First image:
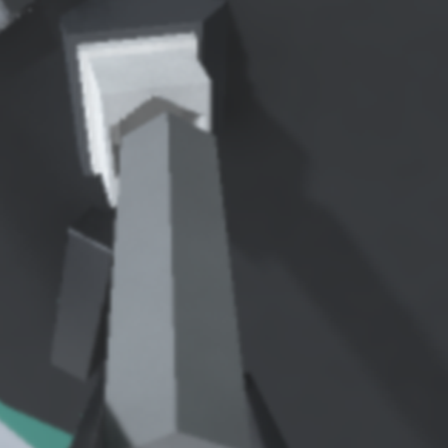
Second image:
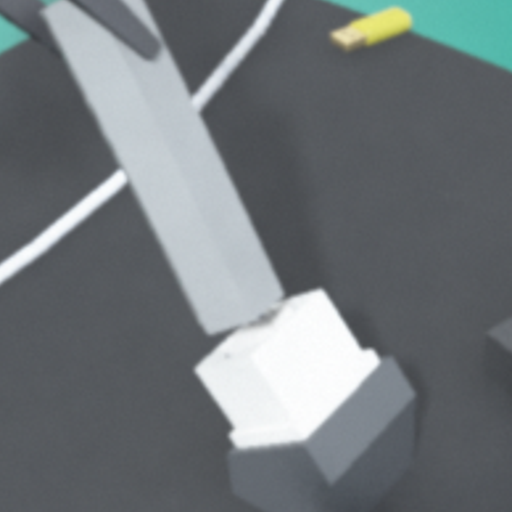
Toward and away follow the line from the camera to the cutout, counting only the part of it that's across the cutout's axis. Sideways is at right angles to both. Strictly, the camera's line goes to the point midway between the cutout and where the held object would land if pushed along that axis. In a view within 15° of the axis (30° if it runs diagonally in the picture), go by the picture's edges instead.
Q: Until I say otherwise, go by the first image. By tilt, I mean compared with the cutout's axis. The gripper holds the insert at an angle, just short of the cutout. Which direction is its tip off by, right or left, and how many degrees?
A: Right, 11 degrees
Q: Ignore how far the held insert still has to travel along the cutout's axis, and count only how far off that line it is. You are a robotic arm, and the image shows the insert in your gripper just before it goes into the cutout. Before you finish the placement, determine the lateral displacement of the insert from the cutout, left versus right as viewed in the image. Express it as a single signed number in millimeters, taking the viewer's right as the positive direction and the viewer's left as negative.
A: +1 mm
